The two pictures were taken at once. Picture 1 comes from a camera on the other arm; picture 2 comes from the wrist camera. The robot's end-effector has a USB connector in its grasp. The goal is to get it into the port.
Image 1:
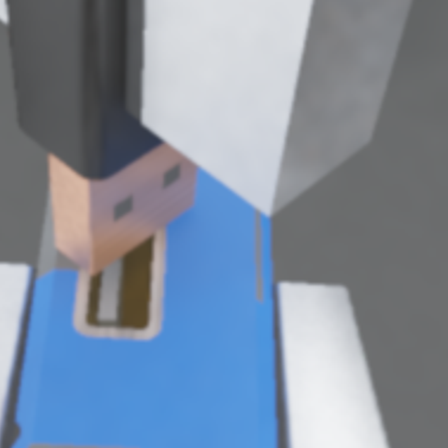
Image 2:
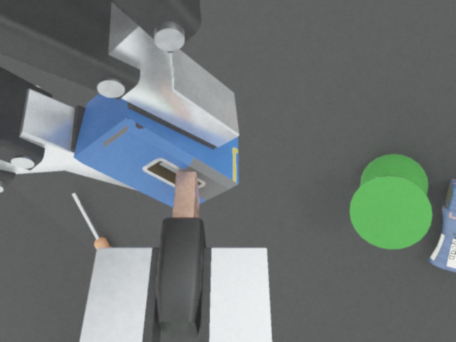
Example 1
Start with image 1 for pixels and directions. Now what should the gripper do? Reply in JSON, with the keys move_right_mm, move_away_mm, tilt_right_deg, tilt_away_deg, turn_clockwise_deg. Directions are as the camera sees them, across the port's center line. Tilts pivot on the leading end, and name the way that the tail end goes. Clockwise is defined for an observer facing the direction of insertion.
{"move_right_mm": -0.3, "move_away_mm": -4.3, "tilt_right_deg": 0, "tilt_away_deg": 0, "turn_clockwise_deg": -43}

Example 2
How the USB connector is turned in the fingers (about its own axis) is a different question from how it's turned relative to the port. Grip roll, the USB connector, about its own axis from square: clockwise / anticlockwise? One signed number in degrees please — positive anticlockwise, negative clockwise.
0
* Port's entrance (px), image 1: [122, 267]
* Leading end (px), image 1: [126, 225]
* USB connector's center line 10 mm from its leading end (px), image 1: [128, 134]
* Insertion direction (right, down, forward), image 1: [-0.11, 0.54, 0.84]
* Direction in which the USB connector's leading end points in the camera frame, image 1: [-0.11, 0.54, 0.84]
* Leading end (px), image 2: [188, 185]
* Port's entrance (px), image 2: [174, 176]
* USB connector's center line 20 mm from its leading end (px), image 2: [183, 268]
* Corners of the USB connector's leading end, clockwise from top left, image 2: [176, 170], [196, 170], [199, 198], [181, 198]
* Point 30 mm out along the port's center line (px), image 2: [163, 311]
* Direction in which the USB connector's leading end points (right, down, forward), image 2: [0.00, -0.83, 0.56]
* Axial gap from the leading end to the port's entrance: 0 mm
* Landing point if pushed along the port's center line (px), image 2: [188, 184]
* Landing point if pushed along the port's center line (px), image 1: [126, 228]
